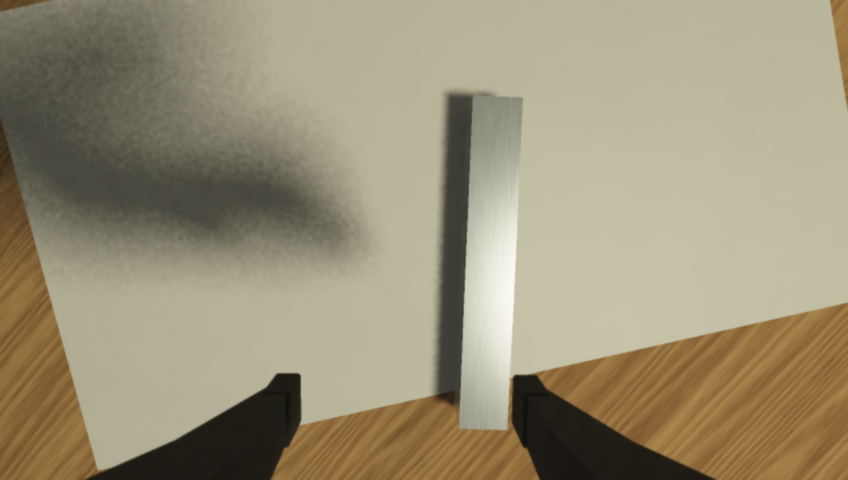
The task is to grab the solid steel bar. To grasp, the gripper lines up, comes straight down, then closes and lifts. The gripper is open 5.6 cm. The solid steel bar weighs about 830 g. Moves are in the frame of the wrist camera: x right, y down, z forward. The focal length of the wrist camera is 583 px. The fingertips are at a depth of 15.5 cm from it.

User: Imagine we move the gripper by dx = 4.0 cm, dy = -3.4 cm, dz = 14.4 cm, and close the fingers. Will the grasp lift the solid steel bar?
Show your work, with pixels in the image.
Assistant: Open fingertips: [439, 255] and [548, 257]
Their height above the table: 0.3 cm
Way in: clear.
The fingers overlap it by 2.6 cm from their tips.
Width at the pads: 2.2 cm
Once gripped, the pads press on it head-on.
Weight: about 830 g
Center of mass: [486, 262], 0.2 cm horizontally from the middle of where it's gripped
The pads can hold that.
Answer: Yes
